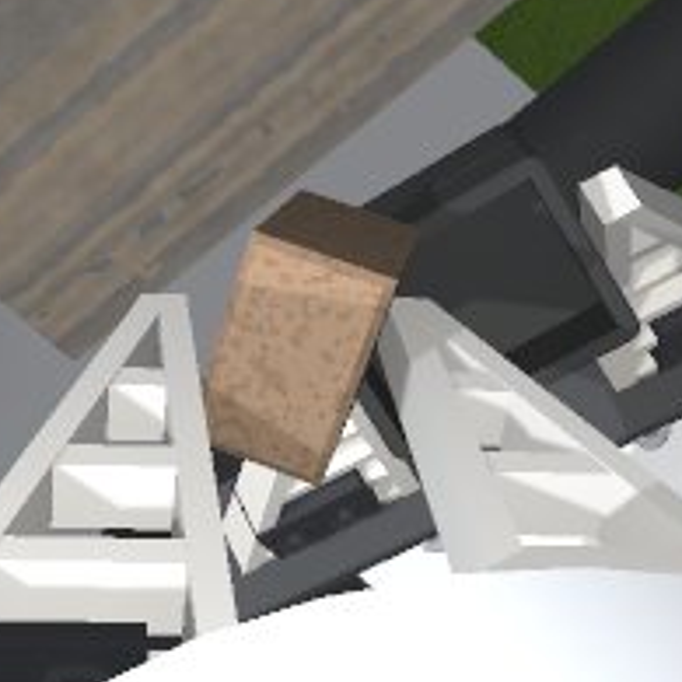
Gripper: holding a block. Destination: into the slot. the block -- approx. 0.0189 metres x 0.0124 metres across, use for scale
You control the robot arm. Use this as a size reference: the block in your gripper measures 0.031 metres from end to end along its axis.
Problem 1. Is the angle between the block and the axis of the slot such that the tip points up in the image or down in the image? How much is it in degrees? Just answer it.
Down, 1°

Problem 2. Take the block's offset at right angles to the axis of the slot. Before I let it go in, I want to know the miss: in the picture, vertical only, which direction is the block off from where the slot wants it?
Up

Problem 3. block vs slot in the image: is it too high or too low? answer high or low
high

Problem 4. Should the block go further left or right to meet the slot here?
right

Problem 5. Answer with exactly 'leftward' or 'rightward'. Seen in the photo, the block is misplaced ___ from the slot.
leftward

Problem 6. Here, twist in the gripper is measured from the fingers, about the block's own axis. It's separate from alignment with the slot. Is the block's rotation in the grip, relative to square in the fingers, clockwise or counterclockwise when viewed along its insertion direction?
Clockwise

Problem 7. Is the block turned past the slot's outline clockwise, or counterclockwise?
counterclockwise
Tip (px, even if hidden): [329, 295]
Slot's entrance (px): [465, 314]
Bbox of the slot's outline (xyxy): [316, 177, 619, 442]
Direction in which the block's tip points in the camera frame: [0.31, -0.24, 0.92]
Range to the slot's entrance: 16.3 cm

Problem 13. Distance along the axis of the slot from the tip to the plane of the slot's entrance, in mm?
Hard to tell when looking along the axis: about 0 to 17 mm. A look from the side would settle it.
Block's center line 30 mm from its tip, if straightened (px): [323, 368]
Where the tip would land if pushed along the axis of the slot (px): [330, 286]
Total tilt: 6°
